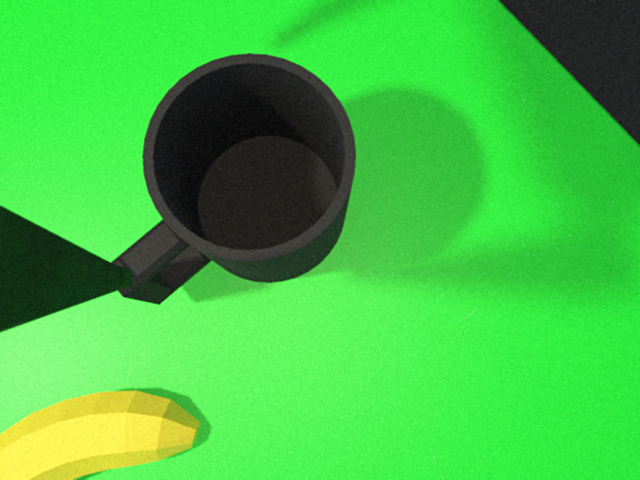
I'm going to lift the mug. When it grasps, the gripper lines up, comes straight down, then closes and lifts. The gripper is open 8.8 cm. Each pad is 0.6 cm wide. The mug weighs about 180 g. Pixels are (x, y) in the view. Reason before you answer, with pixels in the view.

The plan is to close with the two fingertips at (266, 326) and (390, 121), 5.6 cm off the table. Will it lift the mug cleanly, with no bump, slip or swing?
Way in: clear.
The fingers overlap it by 3.0 cm from their tips.
They meet a corner or a slope.
That's too steep for friction to hold.
Answer: No
